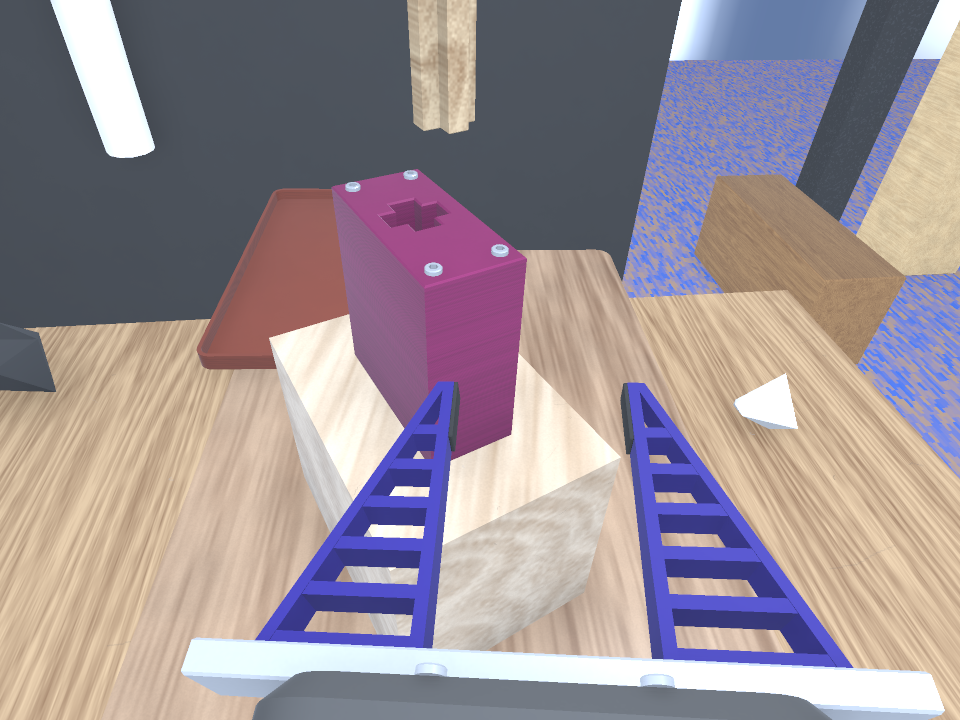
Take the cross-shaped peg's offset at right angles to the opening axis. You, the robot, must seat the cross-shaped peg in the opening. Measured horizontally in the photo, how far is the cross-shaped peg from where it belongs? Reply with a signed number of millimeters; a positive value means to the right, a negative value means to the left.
+9.7 mm
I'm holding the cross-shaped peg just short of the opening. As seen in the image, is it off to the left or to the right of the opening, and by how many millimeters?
To the right, 9.7 mm
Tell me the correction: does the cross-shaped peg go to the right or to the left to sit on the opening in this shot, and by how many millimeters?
To the left, 9.7 millimeters
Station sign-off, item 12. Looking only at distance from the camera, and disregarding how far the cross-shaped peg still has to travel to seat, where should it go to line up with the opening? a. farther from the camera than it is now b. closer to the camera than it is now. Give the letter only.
b
